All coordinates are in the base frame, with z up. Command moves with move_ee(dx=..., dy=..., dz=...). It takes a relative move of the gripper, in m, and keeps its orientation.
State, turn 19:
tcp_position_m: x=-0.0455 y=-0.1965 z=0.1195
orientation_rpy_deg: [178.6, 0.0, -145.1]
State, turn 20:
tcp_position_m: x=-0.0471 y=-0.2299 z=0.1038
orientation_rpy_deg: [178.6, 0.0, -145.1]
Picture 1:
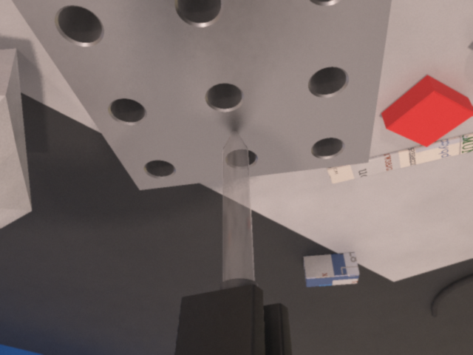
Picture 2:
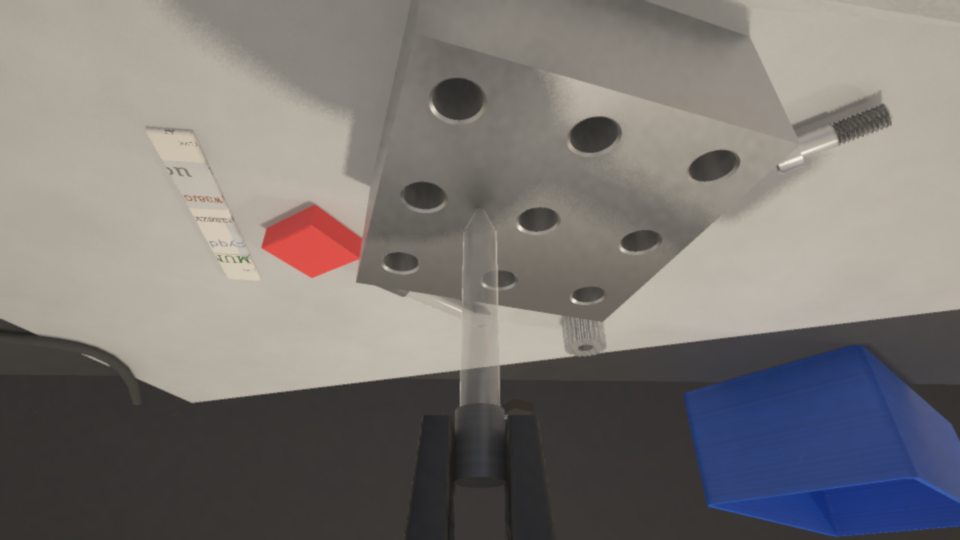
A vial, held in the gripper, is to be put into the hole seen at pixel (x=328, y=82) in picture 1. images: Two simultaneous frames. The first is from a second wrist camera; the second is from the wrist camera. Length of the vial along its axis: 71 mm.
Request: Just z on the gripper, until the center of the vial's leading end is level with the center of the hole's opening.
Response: move_ee(dx=0.0000, dy=0.0000, dz=-0.0001)
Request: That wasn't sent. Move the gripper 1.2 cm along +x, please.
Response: move_ee(dx=0.0120, dy=0.0000, dz=0.0000)
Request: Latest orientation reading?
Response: [178.6, 0.0, -145.1]
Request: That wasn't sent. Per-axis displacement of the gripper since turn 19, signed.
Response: x=-0.0016 y=-0.0334 z=-0.0157
